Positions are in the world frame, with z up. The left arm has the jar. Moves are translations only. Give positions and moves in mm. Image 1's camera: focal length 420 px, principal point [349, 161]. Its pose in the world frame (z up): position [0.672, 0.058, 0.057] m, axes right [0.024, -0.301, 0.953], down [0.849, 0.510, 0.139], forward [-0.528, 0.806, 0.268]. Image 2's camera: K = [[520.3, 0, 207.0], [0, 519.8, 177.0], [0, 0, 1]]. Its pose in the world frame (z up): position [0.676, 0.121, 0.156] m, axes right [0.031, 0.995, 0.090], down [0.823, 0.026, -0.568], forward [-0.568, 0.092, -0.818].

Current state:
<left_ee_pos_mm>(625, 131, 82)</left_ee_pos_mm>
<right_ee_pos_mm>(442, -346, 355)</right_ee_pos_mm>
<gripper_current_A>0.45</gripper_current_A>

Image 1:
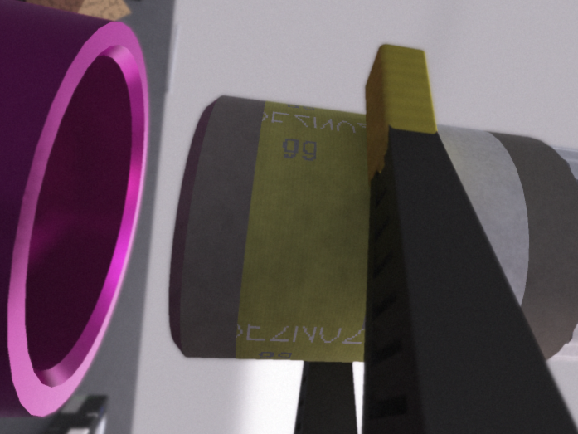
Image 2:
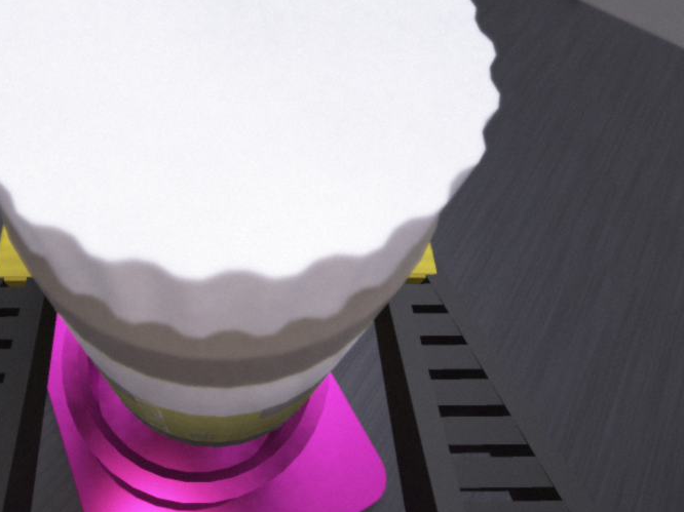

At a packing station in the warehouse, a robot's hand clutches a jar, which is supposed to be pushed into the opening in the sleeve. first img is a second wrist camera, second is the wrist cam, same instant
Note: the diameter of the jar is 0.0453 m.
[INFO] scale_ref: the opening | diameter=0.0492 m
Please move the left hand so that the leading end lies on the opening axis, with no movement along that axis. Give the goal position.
(625, 129, 82)

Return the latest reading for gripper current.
0.45 A

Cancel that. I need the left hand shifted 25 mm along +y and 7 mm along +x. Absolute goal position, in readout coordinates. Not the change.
(632, 156, 82)
